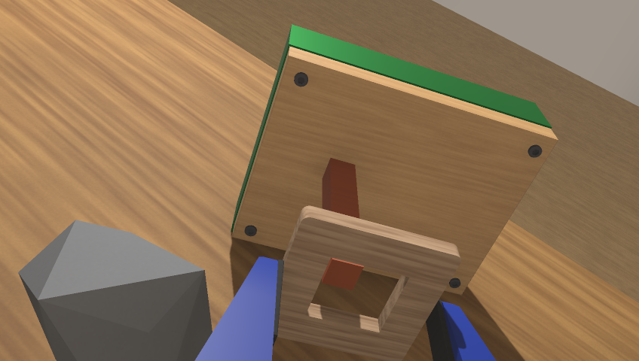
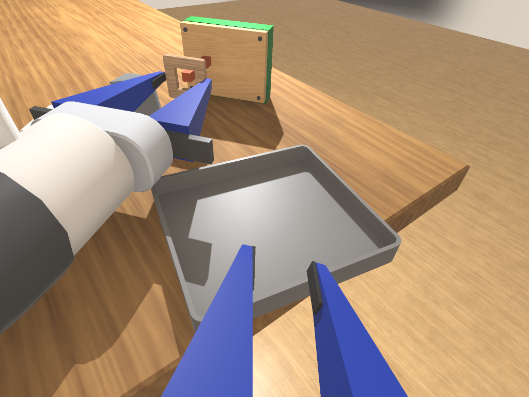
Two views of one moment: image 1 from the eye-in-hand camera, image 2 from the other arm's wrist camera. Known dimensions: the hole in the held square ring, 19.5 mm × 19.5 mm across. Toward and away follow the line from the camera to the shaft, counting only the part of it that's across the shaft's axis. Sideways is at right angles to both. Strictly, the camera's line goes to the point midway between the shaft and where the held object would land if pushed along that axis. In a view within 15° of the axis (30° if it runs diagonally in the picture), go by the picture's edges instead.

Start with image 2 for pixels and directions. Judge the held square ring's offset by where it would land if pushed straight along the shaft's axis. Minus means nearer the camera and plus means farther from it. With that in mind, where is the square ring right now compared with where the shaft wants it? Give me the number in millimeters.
-3 mm
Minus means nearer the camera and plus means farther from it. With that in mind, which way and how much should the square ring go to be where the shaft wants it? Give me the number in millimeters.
+3 mm
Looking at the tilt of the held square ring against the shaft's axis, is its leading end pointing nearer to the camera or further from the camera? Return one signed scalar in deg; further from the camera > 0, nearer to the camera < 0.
0
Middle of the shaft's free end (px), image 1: (342, 275)
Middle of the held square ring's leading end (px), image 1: (355, 283)
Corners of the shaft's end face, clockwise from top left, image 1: (332, 259), (363, 267), (352, 290), (321, 282)
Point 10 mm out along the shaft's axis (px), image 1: (343, 303)
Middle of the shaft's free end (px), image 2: (186, 77)
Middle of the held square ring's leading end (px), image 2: (187, 78)
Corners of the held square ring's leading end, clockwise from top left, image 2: (164, 53), (205, 59), (209, 101), (171, 95)
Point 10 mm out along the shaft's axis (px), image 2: (181, 81)
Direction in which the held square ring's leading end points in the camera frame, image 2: [0.27, -0.63, 0.73]
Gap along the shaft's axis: 3 mm
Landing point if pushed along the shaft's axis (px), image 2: (189, 77)
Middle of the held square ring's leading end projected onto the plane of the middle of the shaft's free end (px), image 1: (354, 275)
